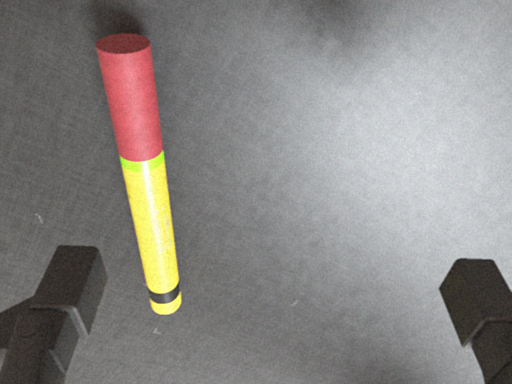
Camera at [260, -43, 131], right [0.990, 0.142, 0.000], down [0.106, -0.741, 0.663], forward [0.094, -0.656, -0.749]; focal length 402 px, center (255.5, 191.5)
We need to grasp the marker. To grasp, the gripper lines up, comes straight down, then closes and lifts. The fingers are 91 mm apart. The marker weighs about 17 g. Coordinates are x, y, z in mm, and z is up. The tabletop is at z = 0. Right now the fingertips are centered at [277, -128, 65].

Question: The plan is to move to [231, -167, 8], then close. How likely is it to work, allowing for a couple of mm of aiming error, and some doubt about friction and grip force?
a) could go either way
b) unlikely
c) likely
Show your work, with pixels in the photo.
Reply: Open fingertips: [39, 203] and [255, 211]
Their height above the table: 8 mm
Way in: clear.
The fingers overlap it by 8 mm from their tips.
Width at the pads: 15 mm
Once gripped, the pads press on it about 5° from head-on.
Weight: about 17 g
Center of mass: [150, 206], 1 mm horizontally from the middle of where it's gripped
The pads can hold that.
Answer: c

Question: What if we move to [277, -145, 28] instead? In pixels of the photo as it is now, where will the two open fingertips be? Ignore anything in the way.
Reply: [138, 211] and [388, 220]

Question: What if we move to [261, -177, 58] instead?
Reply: [75, 330] and [333, 336]
